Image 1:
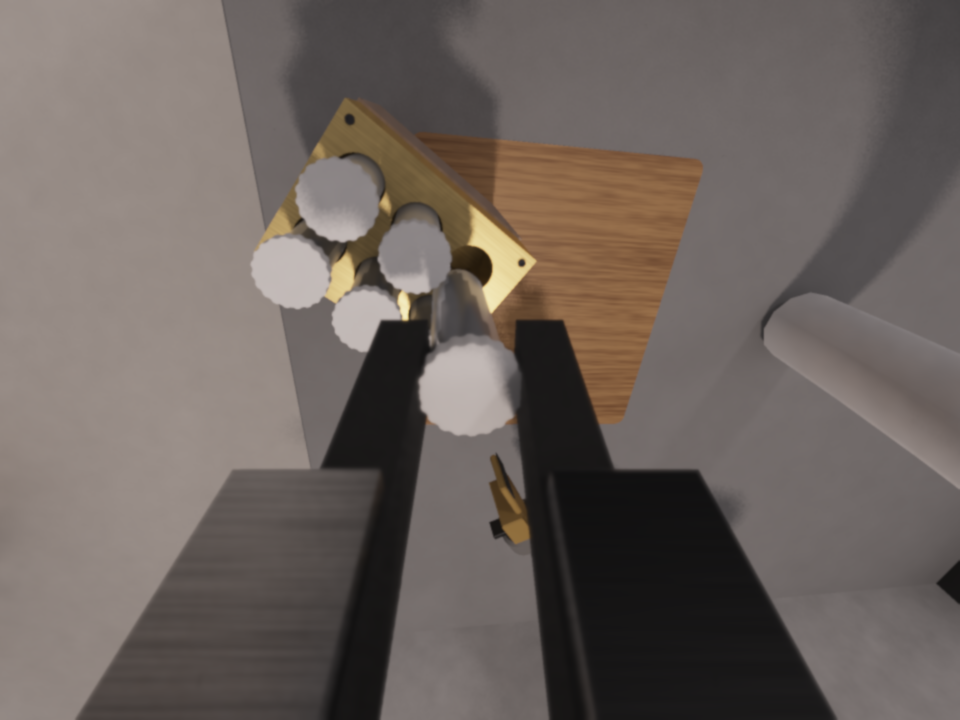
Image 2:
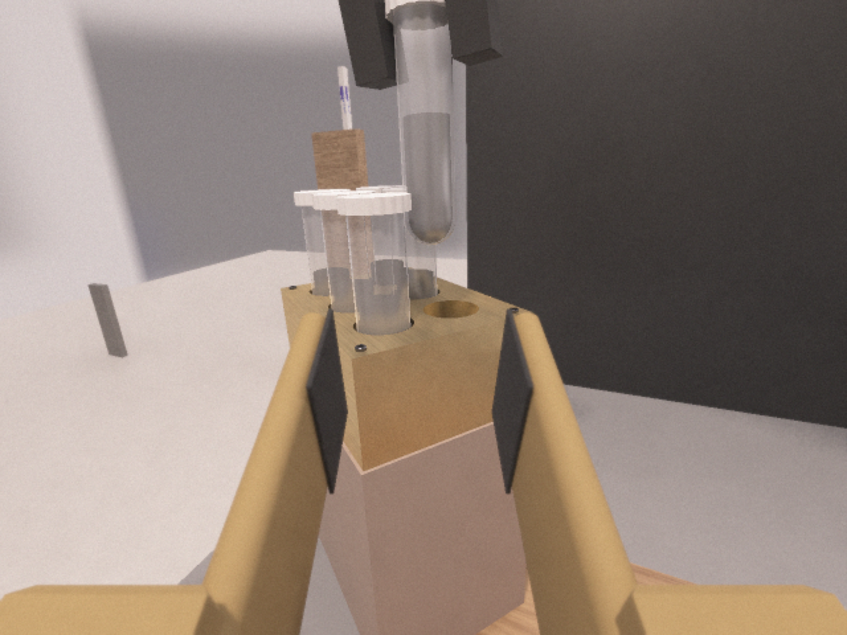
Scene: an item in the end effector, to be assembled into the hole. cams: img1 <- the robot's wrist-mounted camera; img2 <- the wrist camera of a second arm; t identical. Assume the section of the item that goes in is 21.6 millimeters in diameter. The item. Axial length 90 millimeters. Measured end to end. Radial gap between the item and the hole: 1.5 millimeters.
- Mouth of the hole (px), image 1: (469, 269)
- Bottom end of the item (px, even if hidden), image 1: (457, 288)
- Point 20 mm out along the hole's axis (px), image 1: (473, 282)
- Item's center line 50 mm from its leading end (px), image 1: (463, 331)
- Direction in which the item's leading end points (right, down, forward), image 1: [-0.09, -0.44, 0.89]
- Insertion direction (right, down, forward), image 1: [-0.12, -0.49, 0.86]
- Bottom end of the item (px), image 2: (431, 244)
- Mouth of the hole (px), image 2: (450, 308)
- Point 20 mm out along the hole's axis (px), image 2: (449, 263)
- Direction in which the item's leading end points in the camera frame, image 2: [0.05, 0.97, 0.26]
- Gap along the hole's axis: 27.8 mm
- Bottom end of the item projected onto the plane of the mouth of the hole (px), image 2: (433, 307)
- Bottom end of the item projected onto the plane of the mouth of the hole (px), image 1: (453, 269)
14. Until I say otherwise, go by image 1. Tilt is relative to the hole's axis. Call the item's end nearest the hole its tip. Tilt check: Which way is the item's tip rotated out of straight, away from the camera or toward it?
The tip is rotated 4° away from the camera.
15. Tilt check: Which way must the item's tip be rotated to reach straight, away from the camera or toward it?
The tip must be rotated 4° toward the camera.
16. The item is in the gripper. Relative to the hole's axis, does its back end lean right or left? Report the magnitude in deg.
Left, 1 degree
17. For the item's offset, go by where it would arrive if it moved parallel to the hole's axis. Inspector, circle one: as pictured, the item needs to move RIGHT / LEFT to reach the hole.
Right
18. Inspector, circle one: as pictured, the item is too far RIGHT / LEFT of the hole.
Left
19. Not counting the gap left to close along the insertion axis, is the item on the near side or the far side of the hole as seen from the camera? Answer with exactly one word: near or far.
near
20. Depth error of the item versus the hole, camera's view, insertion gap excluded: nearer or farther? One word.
nearer
